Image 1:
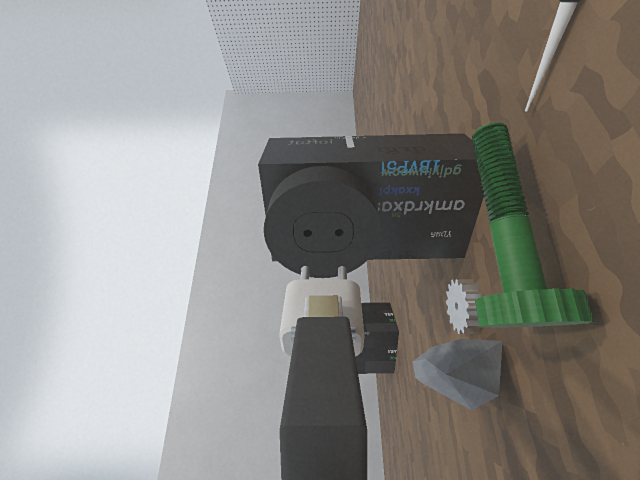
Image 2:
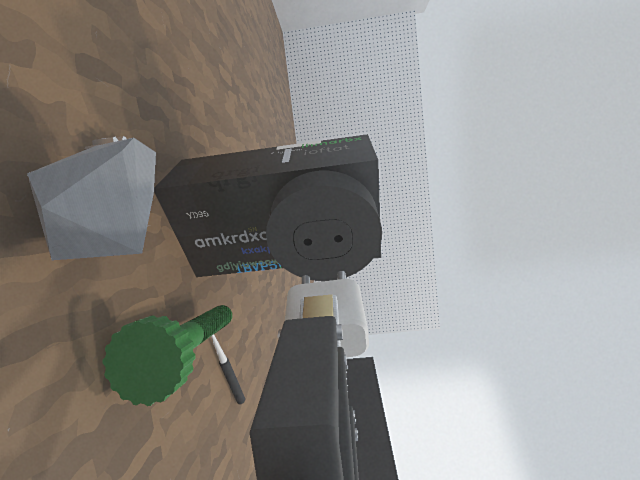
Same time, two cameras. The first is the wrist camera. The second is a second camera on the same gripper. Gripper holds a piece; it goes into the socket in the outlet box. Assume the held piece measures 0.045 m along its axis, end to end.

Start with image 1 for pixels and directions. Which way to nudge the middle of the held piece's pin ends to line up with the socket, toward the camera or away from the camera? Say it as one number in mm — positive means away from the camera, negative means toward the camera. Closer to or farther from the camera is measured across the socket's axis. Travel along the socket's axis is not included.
0

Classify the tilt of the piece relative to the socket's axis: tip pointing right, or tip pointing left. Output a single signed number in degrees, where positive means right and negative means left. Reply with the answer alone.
2
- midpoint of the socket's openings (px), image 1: (323, 233)
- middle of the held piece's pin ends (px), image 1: (324, 268)
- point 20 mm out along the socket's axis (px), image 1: (323, 253)
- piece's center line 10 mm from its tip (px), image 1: (323, 282)
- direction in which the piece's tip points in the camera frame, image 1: [0.03, -0.63, 0.77]
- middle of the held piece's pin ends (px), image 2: (323, 275)
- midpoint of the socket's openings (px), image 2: (323, 240)
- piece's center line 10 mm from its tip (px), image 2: (324, 288)
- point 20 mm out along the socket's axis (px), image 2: (323, 261)
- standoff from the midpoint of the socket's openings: 32 mm
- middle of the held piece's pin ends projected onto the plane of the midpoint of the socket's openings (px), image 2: (323, 240)
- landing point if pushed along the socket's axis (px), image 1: (323, 233)

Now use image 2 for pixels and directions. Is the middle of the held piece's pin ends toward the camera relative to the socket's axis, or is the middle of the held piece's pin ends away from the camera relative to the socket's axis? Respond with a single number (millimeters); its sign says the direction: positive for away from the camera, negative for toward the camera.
0
